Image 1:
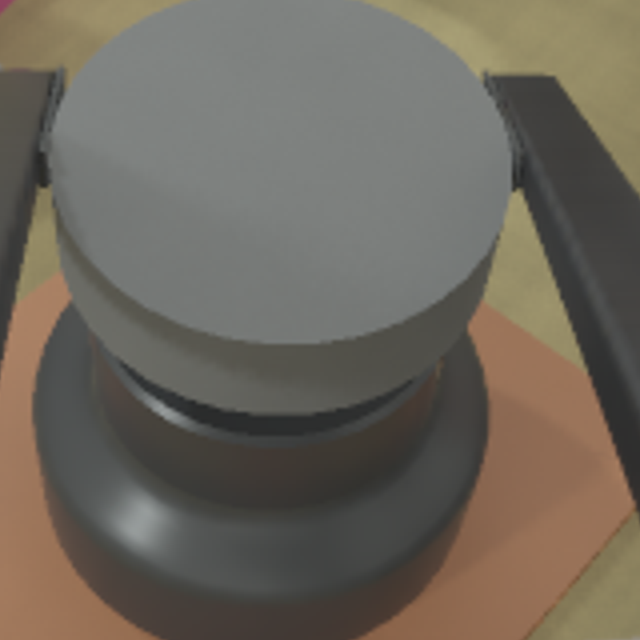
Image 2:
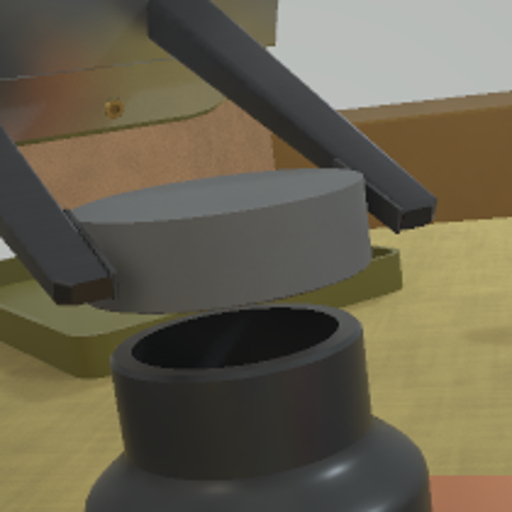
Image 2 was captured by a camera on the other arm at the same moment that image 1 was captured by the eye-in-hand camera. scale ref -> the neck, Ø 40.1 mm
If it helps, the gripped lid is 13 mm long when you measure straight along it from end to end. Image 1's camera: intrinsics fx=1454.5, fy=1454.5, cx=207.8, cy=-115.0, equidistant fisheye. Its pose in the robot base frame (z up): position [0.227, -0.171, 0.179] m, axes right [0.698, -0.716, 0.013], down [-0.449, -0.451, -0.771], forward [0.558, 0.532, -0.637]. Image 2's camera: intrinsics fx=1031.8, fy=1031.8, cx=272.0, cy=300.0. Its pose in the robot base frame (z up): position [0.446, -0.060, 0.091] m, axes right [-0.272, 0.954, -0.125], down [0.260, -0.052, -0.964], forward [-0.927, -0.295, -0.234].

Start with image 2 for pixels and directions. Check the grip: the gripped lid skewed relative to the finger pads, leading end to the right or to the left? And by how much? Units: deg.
0.0 deg
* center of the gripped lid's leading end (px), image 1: (275, 227)
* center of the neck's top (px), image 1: (271, 282)
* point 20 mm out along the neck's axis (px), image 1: (281, 166)
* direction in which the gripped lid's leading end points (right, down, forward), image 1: [-0.01, 0.77, 0.64]
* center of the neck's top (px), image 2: (235, 335)
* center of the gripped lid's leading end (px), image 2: (227, 274)
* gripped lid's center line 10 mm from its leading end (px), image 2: (218, 211)
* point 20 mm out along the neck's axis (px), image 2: (218, 210)
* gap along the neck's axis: 9.9 mm
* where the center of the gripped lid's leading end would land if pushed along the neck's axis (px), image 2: (235, 335)
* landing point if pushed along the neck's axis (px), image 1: (271, 282)
